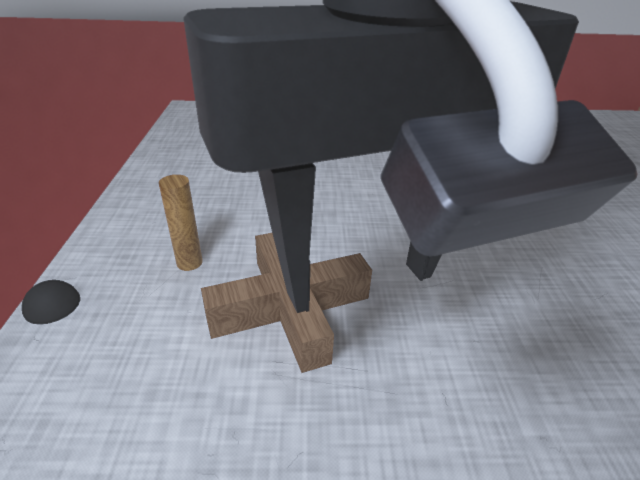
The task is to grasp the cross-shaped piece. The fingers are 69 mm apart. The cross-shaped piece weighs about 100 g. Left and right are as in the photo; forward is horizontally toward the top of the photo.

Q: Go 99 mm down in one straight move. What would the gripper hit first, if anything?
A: The table
